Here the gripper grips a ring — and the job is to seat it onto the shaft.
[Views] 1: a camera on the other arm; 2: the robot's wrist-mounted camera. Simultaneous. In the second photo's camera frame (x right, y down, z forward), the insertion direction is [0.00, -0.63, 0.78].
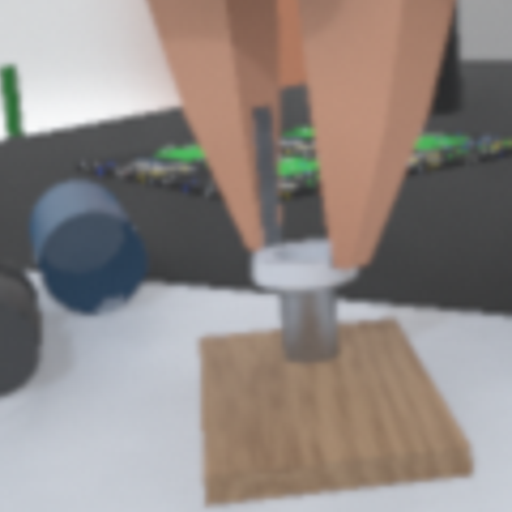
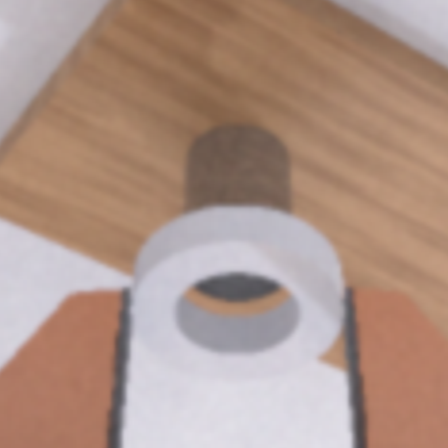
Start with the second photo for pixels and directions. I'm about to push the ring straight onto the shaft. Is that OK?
Yes. It's lined up and straight, so guide it straight on.
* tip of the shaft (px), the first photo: (306, 284)
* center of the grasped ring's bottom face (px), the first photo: (306, 276)
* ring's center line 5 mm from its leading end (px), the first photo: (304, 253)
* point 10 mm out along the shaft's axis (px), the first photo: (303, 238)
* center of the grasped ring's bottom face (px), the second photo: (237, 276)
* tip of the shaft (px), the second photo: (237, 264)
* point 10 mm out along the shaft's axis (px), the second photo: (237, 340)
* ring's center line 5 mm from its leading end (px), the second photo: (237, 314)
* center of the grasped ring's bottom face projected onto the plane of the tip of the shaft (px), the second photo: (237, 264)
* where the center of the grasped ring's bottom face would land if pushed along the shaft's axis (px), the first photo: (306, 284)
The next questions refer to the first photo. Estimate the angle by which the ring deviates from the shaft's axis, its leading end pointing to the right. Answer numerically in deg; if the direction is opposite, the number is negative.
0
